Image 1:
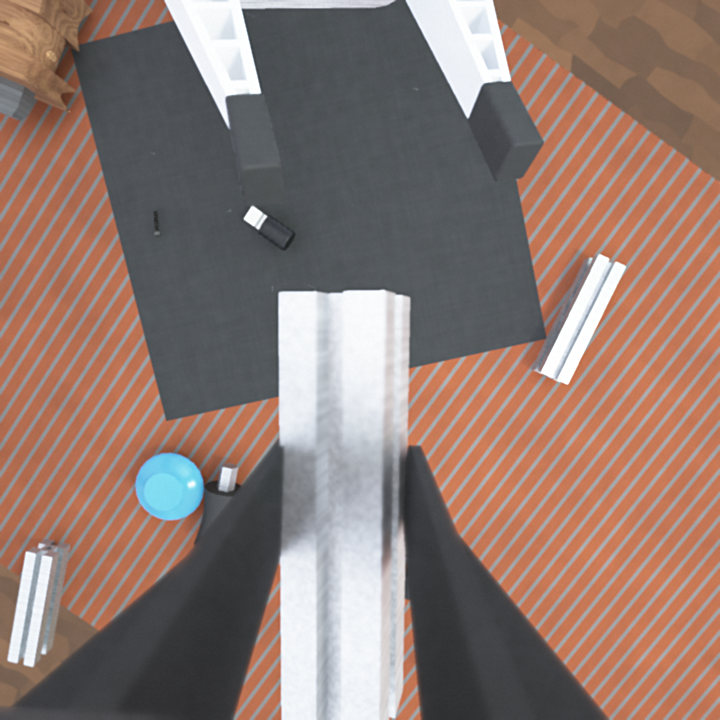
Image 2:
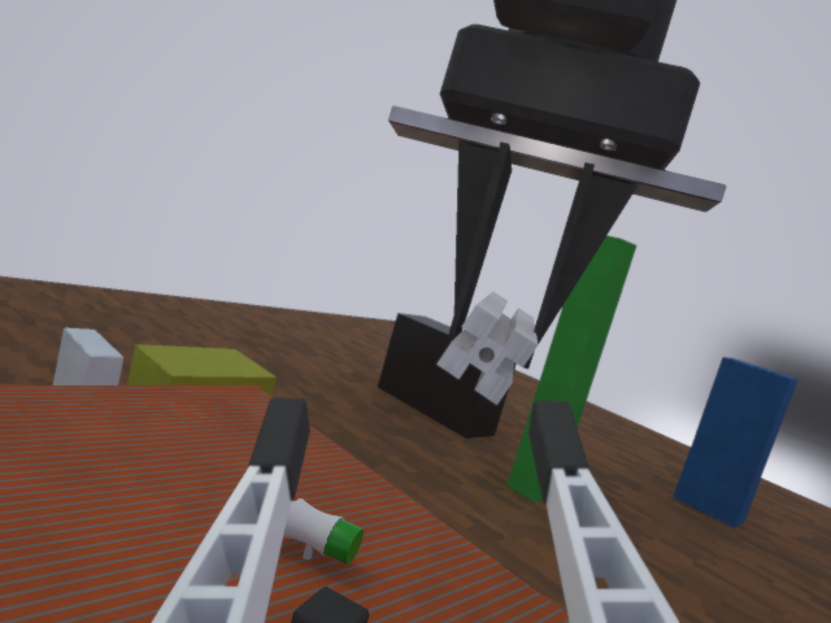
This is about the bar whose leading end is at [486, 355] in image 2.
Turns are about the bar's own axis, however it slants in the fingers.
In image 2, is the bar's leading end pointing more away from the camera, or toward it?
Toward
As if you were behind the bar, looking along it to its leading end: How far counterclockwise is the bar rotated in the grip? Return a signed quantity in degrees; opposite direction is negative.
17.2
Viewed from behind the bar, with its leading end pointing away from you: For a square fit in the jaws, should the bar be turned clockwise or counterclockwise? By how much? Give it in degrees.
17.2 degrees clockwise
